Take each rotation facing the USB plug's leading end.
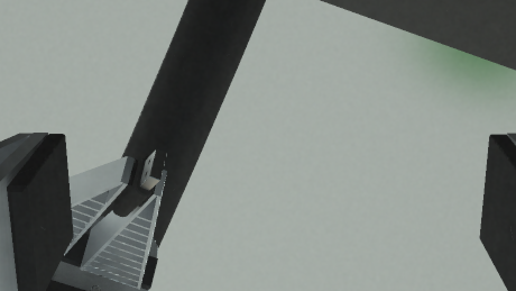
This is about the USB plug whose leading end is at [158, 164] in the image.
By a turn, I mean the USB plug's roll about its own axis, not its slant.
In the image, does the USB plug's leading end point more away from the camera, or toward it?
toward
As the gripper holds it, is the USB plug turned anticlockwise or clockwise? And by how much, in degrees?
0°
